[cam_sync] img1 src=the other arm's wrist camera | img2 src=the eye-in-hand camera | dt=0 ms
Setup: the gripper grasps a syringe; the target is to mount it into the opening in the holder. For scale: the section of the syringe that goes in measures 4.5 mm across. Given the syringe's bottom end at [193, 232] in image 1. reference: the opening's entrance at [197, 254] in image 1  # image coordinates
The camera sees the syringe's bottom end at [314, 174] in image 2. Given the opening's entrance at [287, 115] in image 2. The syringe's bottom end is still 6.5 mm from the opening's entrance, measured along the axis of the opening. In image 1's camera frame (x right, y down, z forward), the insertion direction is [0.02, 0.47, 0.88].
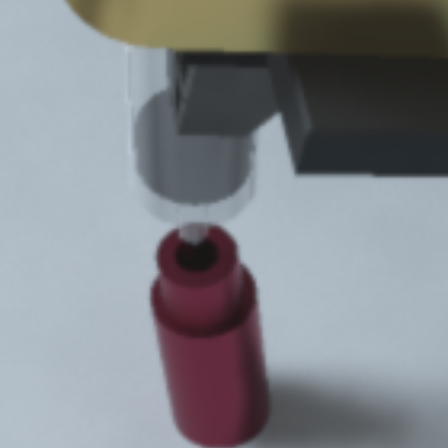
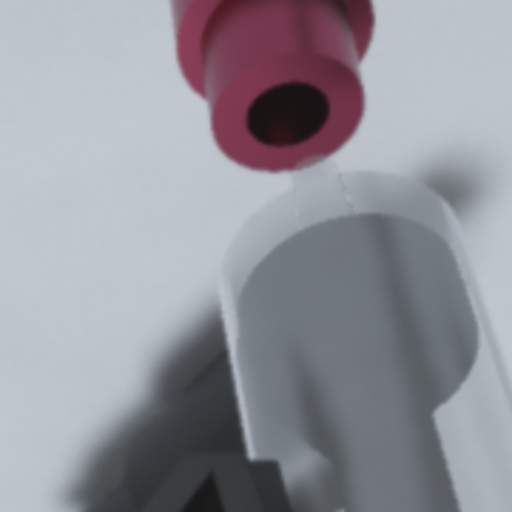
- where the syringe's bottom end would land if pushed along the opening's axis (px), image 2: [304, 116]
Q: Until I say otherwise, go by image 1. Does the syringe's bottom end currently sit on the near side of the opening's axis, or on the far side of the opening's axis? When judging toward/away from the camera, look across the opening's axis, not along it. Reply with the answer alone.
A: near side
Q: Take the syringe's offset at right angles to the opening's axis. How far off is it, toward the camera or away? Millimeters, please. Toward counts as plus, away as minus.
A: +1.4 mm
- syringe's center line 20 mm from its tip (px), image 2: [361, 354]
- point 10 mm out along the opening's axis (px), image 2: [303, 206]
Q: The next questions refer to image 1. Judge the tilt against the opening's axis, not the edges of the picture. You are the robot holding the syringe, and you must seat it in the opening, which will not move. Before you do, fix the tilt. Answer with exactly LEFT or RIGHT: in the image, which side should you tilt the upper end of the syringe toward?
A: LEFT
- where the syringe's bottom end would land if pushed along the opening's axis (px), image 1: [197, 262]
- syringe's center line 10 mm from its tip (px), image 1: [193, 184]
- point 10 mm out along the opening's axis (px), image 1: [189, 208]
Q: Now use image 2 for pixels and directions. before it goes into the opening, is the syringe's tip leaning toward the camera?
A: no
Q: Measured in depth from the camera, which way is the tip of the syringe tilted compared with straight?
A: Away from the camera
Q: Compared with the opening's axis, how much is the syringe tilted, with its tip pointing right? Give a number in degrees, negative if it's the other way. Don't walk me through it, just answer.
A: -3
